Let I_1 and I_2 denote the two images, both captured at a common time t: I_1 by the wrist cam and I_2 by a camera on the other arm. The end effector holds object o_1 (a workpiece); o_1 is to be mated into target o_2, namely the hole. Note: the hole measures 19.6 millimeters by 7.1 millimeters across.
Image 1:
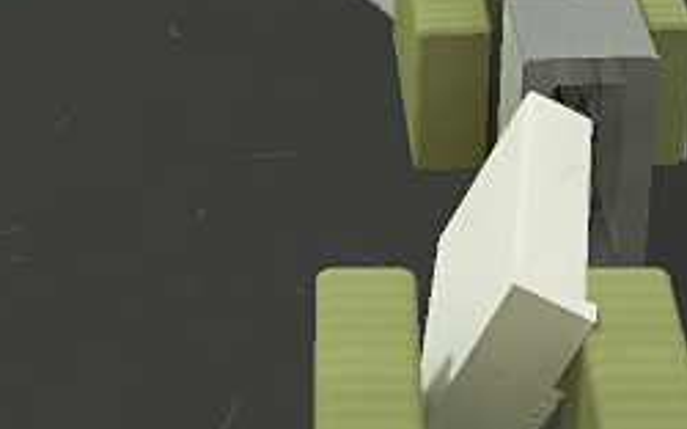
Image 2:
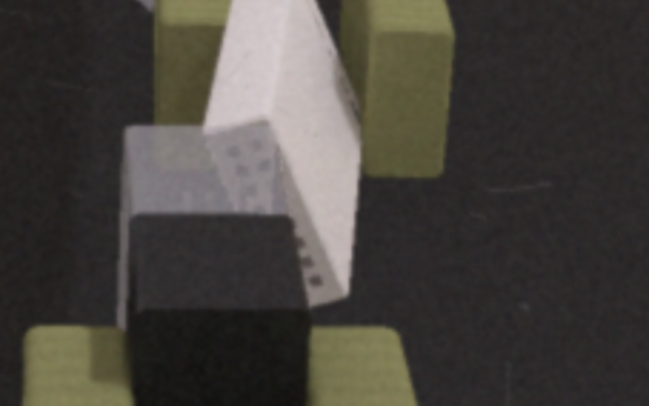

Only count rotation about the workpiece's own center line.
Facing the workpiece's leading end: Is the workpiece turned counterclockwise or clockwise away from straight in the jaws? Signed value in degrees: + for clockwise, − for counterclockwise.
-24

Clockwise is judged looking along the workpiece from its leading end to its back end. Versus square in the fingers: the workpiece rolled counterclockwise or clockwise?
Counterclockwise

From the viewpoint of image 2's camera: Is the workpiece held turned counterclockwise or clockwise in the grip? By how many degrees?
24 degrees counterclockwise

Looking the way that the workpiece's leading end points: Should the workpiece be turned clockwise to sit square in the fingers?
No
